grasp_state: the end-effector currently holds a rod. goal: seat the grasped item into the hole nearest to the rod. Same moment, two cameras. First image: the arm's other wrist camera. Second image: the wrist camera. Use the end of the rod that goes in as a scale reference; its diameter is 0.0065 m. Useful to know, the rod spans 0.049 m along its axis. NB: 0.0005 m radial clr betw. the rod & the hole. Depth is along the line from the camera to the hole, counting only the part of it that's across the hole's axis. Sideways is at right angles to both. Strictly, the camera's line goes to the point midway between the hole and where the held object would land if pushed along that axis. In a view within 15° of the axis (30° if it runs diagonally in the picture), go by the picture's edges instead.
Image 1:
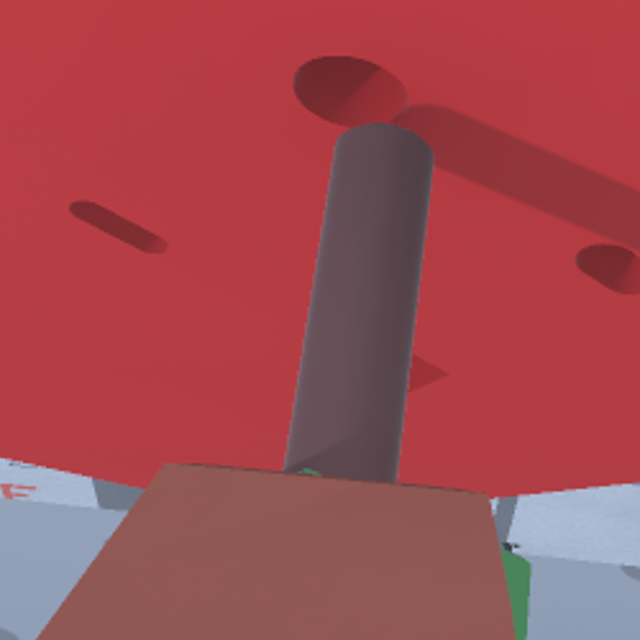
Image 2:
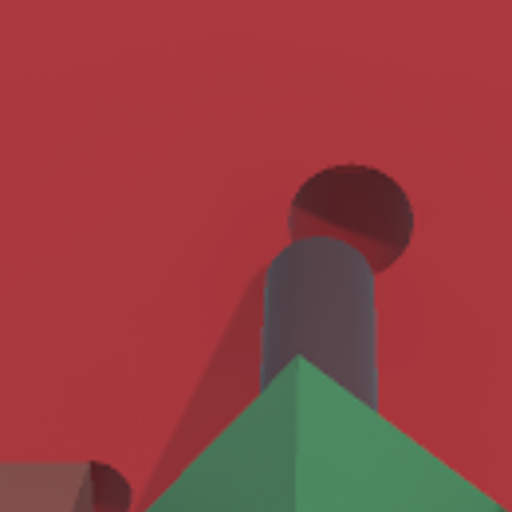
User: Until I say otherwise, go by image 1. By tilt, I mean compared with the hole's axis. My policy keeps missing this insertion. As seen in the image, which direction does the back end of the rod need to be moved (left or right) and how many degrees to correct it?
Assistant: Left, 2 degrees
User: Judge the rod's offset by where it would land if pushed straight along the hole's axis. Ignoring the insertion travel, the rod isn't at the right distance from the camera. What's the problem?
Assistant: It's too far from the camera.
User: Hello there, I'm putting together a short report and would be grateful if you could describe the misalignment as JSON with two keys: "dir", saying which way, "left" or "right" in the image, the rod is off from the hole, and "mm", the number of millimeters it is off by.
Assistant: {"dir": "right", "mm": 2.9}
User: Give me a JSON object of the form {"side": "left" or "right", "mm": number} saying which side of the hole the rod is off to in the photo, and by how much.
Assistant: {"side": "right", "mm": 2.9}
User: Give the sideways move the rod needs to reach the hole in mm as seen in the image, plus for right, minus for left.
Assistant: -2.9 mm
